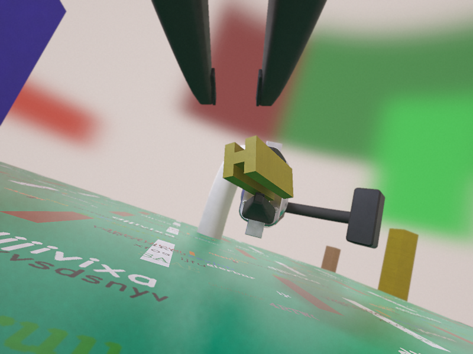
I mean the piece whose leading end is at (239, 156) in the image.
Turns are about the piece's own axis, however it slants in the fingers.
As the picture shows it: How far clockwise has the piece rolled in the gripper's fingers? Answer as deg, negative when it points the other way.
-15

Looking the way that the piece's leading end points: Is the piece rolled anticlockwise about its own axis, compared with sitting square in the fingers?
no
